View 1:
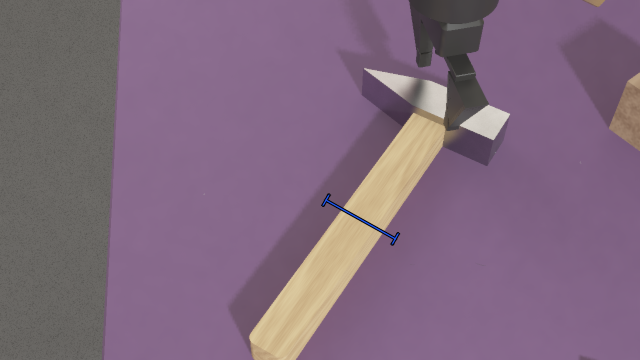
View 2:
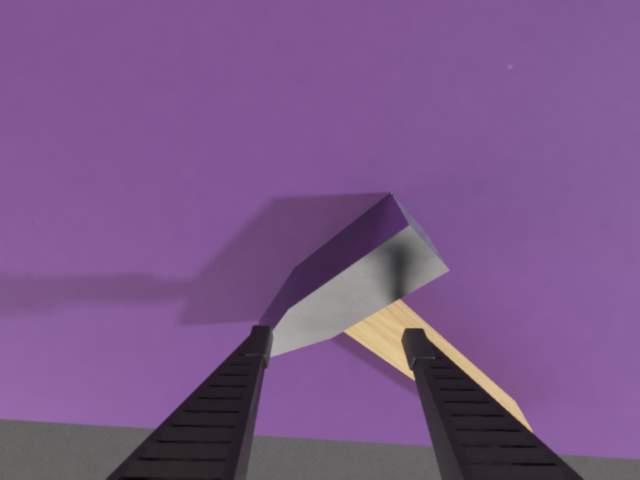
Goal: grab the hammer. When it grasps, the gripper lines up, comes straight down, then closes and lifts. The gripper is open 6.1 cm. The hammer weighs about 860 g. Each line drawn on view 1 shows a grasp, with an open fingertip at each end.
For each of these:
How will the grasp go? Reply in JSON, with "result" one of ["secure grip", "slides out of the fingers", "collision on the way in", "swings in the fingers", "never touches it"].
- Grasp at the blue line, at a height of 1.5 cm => {"result": "swings in the fingers"}
